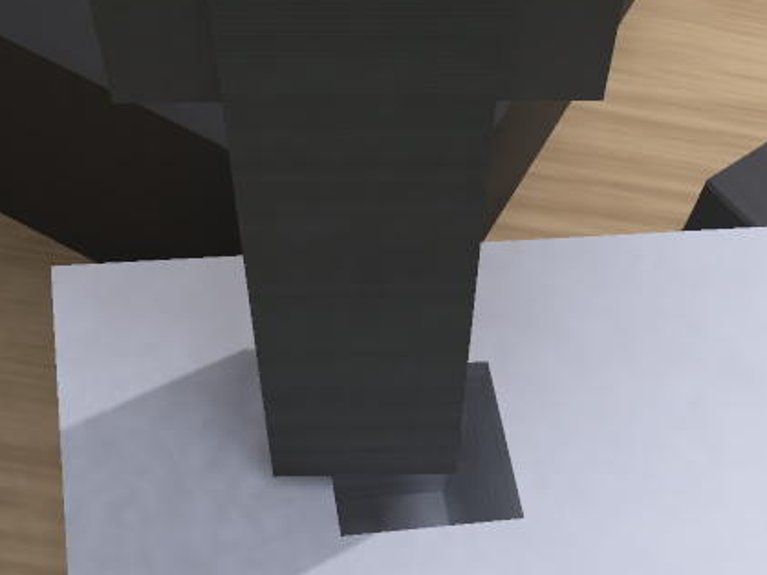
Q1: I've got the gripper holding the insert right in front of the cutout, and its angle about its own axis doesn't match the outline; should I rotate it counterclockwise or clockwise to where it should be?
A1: Rotate it 8° counterclockwise.
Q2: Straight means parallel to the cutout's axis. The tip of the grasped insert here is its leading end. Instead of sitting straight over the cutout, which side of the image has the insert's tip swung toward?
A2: Right
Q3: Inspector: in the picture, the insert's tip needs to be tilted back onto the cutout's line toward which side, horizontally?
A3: Left
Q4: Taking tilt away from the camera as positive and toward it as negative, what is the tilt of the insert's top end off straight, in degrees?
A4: -2°
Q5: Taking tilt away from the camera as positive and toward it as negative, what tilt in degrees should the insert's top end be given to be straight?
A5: +2°
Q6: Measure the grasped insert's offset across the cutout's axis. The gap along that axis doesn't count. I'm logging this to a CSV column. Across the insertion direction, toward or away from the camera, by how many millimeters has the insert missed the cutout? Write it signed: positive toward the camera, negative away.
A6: -2
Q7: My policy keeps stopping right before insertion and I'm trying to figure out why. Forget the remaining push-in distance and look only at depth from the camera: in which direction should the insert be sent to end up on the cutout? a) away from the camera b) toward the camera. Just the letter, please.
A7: b
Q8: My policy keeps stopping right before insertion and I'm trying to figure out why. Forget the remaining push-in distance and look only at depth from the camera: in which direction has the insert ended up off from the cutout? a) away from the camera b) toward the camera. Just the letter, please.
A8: a
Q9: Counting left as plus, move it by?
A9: -7 mm
